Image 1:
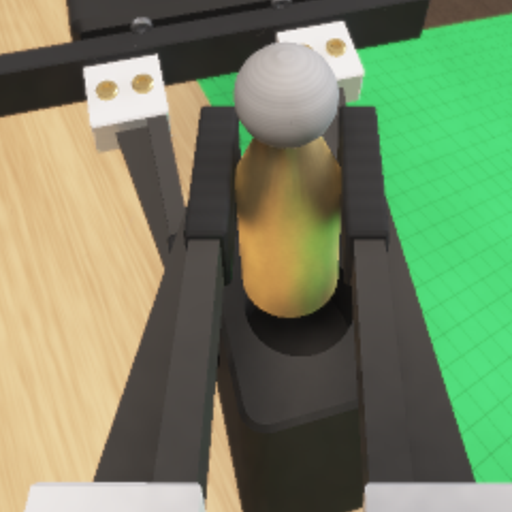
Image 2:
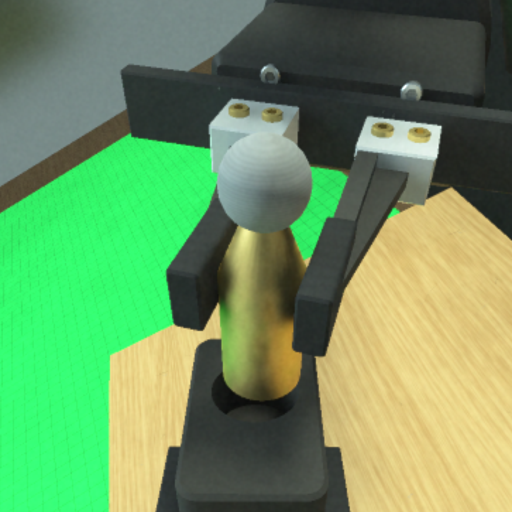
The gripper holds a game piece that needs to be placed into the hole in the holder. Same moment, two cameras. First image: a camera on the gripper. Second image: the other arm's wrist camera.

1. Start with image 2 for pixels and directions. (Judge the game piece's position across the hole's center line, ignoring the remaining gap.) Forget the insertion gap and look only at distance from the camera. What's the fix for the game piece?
Move it away from the camera.
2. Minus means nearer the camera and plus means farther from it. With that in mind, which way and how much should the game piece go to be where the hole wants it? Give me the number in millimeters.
+1.6 mm
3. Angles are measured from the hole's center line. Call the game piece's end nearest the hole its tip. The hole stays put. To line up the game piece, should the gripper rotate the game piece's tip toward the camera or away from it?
Rotate the tip 5.8° toward the camera.
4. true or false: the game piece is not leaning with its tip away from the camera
false
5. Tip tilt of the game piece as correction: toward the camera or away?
As correction, the tip should be tilted 5.8° toward the camera.
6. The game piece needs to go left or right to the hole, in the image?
Left
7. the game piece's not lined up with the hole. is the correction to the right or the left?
to the left
